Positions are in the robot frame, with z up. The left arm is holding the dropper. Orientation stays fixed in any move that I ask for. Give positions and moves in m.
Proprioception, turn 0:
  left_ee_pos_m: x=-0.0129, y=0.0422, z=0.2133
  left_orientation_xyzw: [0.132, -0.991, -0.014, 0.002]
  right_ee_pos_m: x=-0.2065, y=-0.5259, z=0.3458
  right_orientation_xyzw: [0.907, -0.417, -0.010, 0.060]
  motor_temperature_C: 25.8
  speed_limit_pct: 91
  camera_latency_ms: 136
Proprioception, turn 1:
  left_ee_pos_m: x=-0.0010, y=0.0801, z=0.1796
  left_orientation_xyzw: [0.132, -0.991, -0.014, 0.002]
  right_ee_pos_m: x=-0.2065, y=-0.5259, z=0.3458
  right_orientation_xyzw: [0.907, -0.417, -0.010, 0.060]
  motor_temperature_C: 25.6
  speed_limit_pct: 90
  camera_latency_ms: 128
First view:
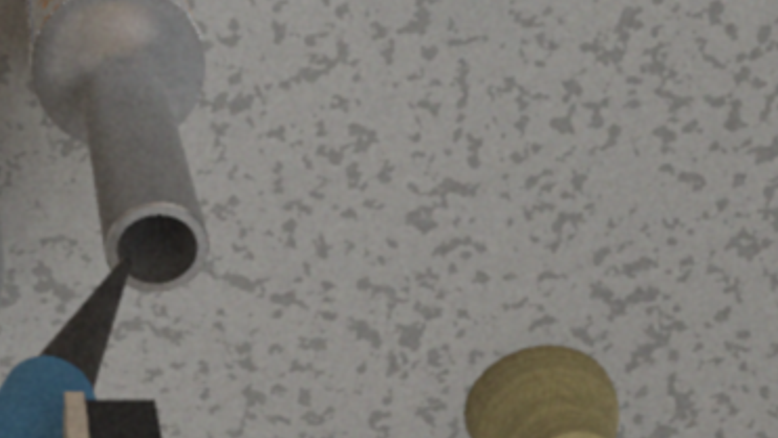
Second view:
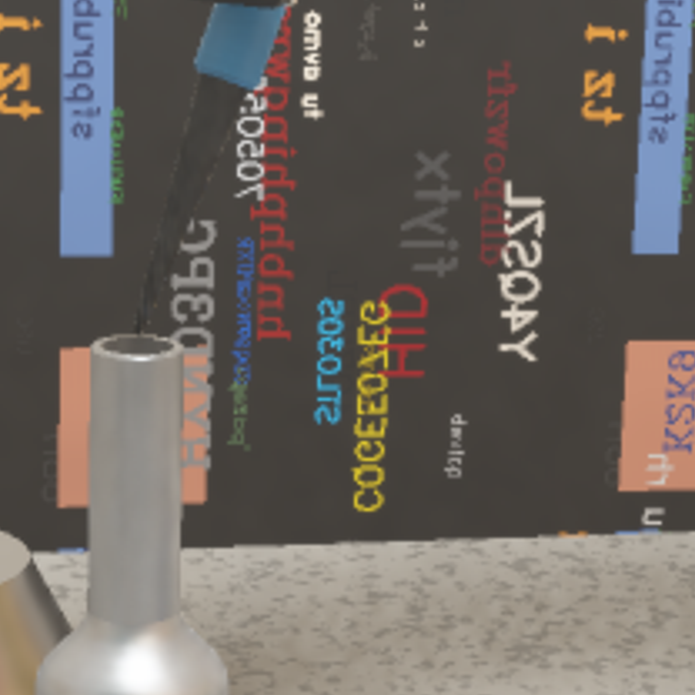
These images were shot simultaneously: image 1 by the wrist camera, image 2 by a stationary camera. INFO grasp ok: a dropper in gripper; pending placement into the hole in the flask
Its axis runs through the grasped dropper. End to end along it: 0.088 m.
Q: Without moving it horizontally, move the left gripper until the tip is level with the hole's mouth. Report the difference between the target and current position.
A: x=0.0000, y=0.0000, z=-0.0005
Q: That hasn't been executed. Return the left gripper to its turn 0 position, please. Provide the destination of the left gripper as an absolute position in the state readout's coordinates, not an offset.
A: x=-0.0129, y=0.0422, z=0.2133
